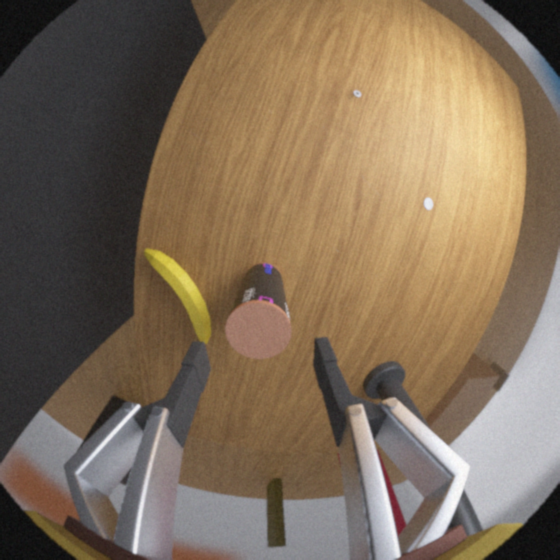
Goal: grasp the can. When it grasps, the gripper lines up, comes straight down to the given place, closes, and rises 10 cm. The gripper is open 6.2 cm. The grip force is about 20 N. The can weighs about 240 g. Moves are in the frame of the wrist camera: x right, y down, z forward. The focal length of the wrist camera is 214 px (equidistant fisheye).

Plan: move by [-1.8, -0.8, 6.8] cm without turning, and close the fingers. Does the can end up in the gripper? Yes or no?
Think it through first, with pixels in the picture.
Open fingertips: [213, 320] and [282, 318]
Their height above the table: 11.3 cm
Way in: a finger hits the can at [284, 318].
Answer: No

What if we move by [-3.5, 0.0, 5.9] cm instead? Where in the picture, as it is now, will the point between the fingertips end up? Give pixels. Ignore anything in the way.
[225, 330]

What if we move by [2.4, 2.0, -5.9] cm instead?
[315, 455]

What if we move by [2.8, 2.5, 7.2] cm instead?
[297, 354]

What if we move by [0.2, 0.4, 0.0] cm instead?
[263, 362]

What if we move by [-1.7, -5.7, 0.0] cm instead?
[229, 255]

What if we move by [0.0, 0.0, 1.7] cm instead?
[262, 346]

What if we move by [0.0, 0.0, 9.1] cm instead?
[268, 324]

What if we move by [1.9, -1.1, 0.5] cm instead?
[293, 336]
